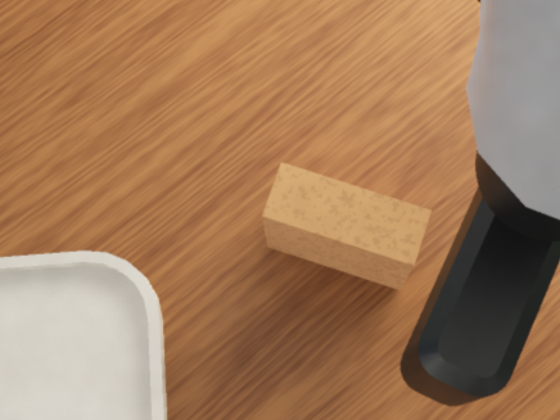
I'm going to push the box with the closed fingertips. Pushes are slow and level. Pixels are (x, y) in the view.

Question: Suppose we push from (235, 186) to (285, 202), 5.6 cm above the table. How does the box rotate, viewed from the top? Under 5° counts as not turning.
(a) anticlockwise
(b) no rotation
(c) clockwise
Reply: b
